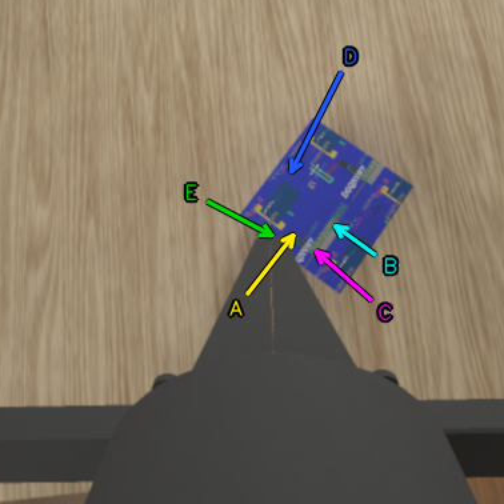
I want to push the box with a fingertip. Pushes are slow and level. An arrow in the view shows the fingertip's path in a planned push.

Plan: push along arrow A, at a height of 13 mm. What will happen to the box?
It slides along with almost no turn.
